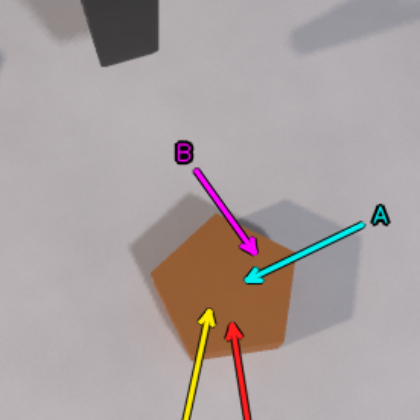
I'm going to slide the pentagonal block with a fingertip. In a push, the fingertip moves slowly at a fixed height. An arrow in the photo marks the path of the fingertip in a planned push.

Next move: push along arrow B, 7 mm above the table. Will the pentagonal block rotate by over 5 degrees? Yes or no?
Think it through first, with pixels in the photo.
The push goes from [196, 170] to [254, 252].
In the photo, it goes mostly down.
The center of mass is at [226, 291].
The push's line passes right of the center of mass.
Pushing down, right of the center of mass, turns it clockwise.
Answer: Yes
